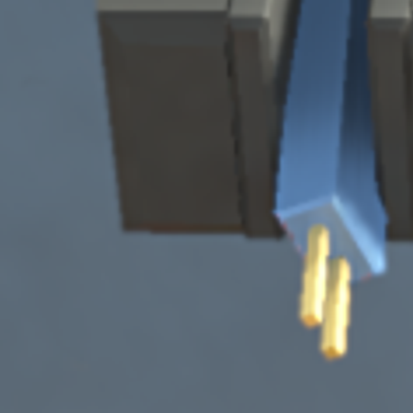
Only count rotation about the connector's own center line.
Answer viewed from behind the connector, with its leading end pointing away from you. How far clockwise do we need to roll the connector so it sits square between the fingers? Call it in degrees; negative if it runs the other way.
-22
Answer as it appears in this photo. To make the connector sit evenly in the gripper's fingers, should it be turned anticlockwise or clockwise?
clockwise
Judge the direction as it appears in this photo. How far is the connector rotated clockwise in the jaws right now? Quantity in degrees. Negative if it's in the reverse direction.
-22
